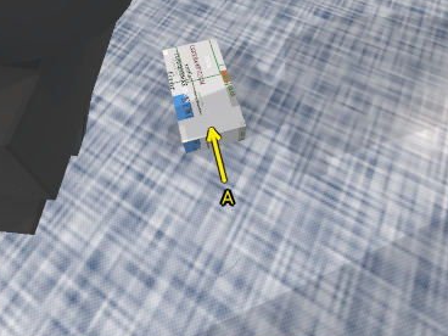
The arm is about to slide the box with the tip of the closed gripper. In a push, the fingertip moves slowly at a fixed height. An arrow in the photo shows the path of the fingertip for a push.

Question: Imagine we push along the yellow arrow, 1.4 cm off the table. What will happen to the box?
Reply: It slides along with almost no turn.

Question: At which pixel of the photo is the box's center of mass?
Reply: [202, 93]

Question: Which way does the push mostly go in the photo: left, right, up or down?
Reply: up

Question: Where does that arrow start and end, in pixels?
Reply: From [224, 180] to [211, 129]
